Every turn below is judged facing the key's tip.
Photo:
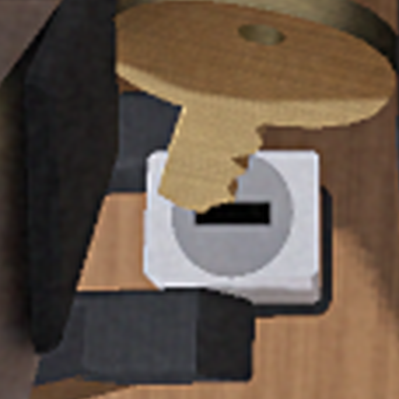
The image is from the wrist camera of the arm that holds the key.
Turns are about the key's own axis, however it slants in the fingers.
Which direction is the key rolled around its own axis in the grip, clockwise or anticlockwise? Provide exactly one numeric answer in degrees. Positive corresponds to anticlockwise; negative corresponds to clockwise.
8.6
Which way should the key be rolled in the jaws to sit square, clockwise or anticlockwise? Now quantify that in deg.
Clockwise, 8.6°
